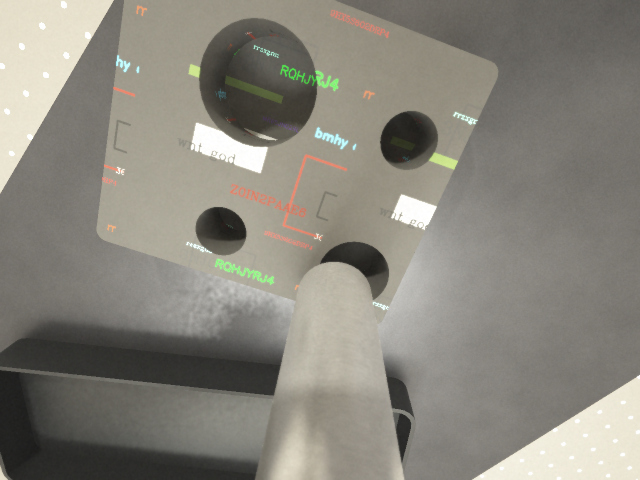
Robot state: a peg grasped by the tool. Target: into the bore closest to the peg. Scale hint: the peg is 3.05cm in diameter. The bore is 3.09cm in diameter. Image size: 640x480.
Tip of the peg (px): (334, 295)
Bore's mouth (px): (353, 274)
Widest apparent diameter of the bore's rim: 71 px
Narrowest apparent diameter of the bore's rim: 64 px
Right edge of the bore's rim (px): (389, 273)
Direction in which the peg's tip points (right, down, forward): [0.05, -0.35, 0.94]
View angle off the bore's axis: 26°
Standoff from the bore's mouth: 0.010 m
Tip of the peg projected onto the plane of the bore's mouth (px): (334, 284)
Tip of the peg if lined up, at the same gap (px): (354, 285)

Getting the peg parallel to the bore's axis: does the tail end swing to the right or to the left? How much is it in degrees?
1° right

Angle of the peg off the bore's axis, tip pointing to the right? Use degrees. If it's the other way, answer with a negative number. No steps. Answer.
1

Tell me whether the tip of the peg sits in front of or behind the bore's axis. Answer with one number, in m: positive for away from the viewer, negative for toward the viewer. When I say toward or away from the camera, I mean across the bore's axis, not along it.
0.004

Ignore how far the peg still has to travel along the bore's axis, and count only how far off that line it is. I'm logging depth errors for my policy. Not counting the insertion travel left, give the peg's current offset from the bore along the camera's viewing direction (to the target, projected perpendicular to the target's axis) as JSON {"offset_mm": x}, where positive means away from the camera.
{"offset_mm": 4}
